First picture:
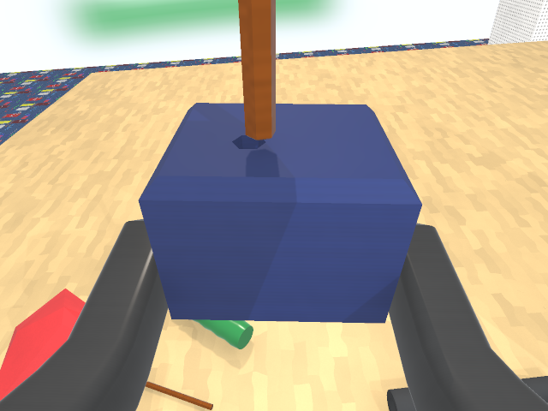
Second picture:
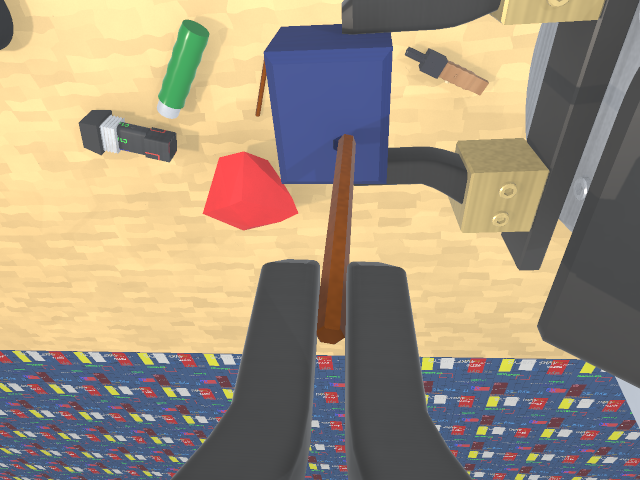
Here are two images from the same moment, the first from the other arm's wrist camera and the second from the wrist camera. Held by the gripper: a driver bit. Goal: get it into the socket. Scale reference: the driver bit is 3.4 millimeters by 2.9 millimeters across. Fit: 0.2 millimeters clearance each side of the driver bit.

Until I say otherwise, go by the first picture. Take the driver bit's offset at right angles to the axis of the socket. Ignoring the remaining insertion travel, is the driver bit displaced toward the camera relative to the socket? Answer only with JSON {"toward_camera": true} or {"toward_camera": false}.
{"toward_camera": true}
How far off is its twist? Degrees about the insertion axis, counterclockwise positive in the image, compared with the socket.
+17
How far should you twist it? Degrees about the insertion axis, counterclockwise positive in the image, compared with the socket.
-17
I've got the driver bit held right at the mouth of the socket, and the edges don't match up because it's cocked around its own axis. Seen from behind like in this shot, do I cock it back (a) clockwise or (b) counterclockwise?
a
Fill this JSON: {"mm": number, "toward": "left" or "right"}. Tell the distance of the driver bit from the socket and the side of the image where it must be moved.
{"mm": 1.3, "toward": "left"}
